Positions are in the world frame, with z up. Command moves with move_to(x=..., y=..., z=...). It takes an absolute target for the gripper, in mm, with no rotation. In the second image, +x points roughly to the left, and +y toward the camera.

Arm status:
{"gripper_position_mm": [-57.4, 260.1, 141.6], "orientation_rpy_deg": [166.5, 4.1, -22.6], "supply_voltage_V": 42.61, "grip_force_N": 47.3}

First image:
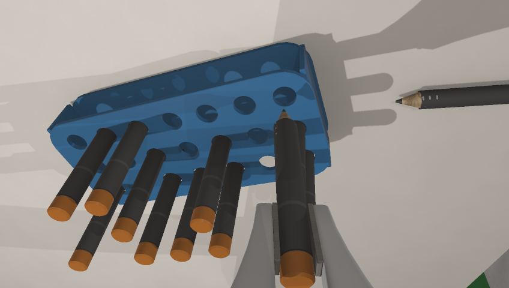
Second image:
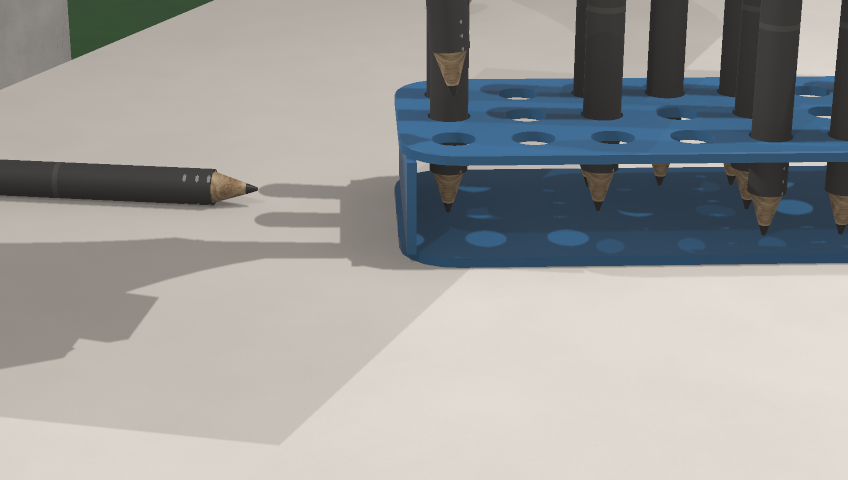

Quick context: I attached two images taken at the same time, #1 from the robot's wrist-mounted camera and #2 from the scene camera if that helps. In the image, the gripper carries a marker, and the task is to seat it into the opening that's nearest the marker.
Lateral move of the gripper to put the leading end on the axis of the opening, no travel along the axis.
move_to(x=-57.7, y=259.5, z=141.6)
